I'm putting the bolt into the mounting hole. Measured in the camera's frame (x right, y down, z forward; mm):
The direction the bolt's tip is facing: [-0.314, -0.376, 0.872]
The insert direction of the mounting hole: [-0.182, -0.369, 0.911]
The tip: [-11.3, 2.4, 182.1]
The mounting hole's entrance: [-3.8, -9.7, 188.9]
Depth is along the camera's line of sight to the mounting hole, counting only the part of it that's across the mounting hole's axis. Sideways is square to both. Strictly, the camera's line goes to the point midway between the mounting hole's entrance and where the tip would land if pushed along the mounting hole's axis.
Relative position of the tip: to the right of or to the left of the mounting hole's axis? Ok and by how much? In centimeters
1.17 cm left

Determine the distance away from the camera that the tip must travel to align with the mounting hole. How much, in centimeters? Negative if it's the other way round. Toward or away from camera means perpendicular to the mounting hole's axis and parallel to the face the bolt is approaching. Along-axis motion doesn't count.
-0.50

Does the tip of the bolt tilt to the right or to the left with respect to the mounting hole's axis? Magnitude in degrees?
7° left

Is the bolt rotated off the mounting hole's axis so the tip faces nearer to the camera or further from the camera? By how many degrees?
4° nearer
